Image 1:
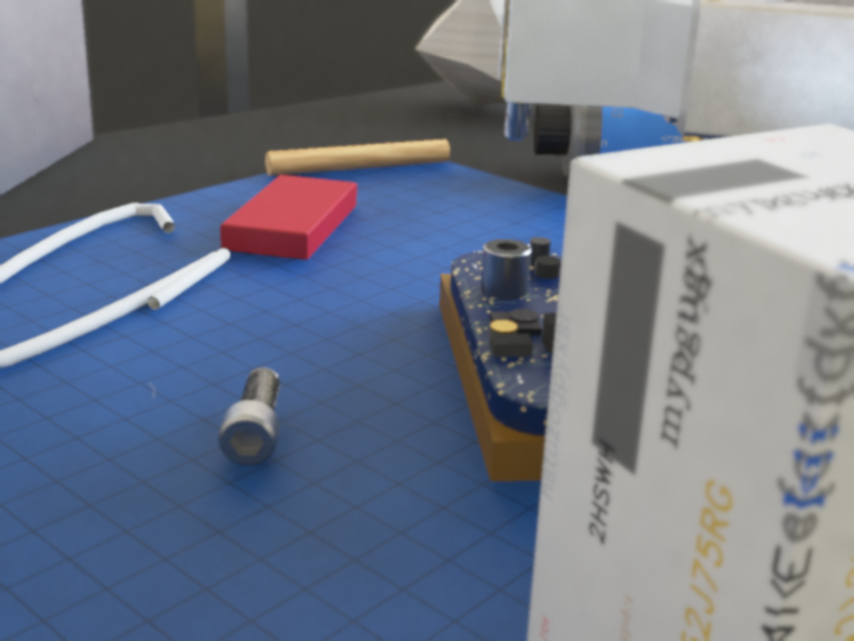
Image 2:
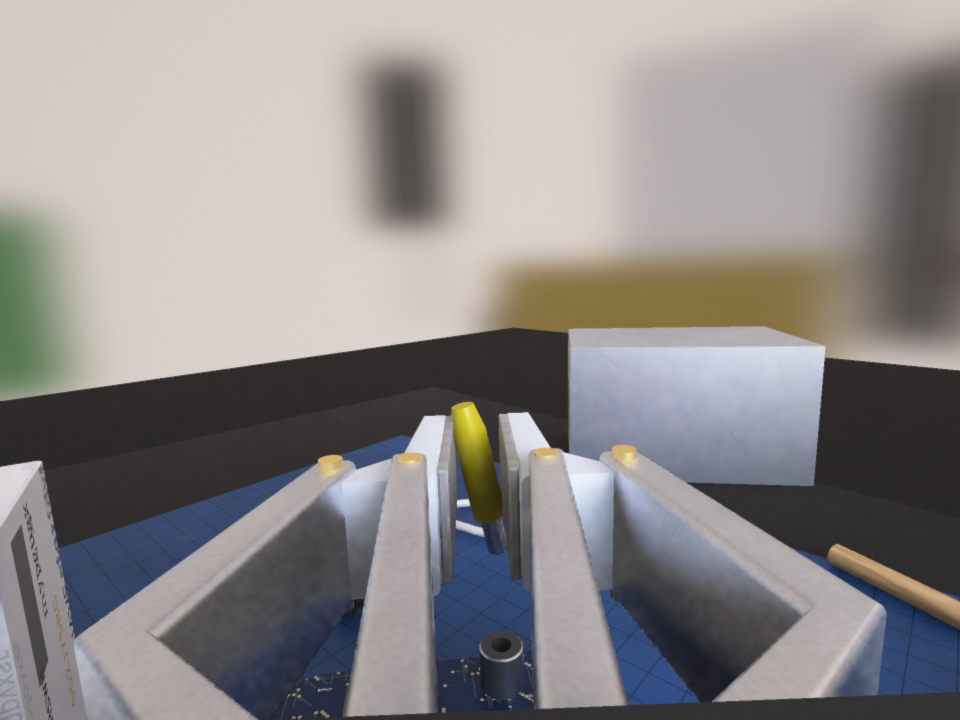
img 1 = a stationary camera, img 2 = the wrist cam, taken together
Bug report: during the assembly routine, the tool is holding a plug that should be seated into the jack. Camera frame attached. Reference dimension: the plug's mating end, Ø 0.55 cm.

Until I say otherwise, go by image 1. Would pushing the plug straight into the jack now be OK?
No. Tilt the plug's upper end 11 degrees to the far side, pivoting on its tip. Then slide it straight in.
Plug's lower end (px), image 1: (515, 137)
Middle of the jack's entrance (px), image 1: (507, 246)
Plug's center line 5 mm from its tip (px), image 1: (517, 118)
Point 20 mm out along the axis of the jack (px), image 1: (512, 170)
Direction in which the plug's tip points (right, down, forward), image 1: [-0.05, 0.81, 0.58]
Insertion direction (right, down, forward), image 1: [-0.04, 0.91, 0.41]
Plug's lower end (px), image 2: (498, 550)
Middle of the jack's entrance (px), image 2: (501, 644)
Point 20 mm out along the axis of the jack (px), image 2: (499, 579)
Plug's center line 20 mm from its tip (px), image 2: (481, 482)
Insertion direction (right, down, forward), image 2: [0.03, 0.98, 0.18]
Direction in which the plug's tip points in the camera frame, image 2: [0.23, 0.95, 0.19]
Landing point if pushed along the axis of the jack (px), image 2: (501, 644)
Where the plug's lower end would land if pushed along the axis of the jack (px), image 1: (507, 246)
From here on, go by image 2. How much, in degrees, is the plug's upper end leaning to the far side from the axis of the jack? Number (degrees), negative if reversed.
-1
